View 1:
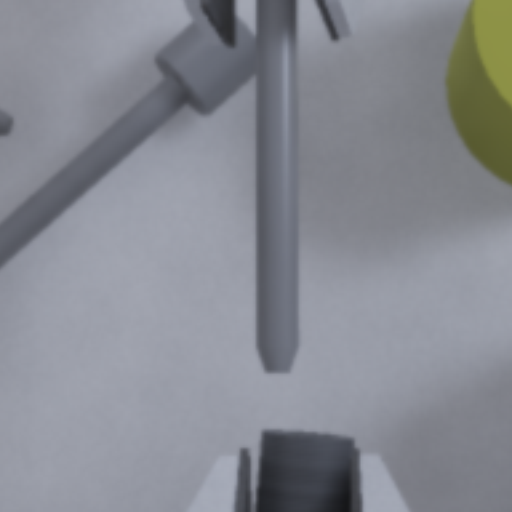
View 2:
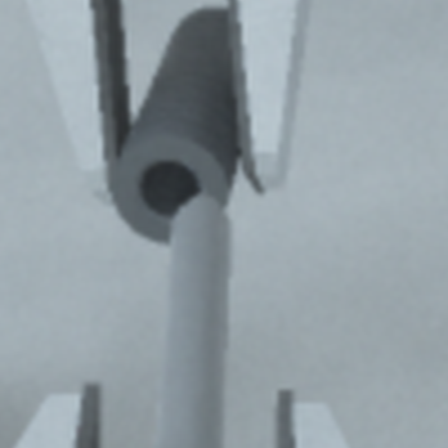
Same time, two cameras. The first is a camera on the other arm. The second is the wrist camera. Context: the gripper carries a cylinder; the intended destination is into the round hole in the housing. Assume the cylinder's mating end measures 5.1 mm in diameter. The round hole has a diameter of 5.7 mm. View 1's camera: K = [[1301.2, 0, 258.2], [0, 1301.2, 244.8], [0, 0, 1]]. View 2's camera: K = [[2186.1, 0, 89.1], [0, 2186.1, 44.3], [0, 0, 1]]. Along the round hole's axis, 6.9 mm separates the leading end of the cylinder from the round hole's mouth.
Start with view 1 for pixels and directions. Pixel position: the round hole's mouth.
(308, 434)
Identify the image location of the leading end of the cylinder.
(277, 372)
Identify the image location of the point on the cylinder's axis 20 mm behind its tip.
(277, 205)
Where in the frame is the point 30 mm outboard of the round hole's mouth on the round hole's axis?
(328, 180)
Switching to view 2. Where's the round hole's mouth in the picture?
(169, 191)
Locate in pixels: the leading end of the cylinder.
(202, 209)
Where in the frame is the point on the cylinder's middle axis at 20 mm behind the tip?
(195, 334)
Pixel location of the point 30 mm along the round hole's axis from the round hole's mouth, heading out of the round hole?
(114, 344)
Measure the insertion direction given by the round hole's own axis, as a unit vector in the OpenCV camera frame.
[0.18, -0.34, 0.92]
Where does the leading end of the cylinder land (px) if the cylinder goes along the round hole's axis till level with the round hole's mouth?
(212, 178)
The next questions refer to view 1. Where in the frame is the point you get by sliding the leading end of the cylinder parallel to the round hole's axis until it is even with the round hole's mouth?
(272, 431)
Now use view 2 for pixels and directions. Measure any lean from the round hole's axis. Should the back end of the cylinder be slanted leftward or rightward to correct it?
It should be slanted leftward.
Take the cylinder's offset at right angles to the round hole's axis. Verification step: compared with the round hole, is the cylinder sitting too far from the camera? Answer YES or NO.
NO
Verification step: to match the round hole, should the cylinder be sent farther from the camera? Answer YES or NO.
YES
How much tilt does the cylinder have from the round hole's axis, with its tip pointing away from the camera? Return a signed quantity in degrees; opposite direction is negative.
-4
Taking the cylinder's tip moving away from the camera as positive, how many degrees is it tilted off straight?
-4°
